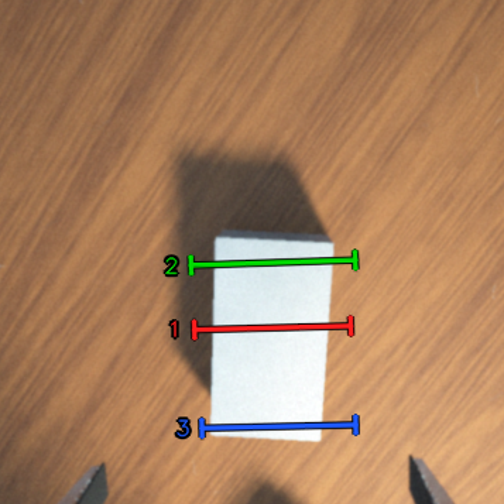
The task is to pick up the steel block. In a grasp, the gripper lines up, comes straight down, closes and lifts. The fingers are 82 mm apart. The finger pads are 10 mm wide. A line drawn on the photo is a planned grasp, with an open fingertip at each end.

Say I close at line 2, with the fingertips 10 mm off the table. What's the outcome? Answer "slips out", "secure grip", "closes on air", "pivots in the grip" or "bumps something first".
pivots in the grip
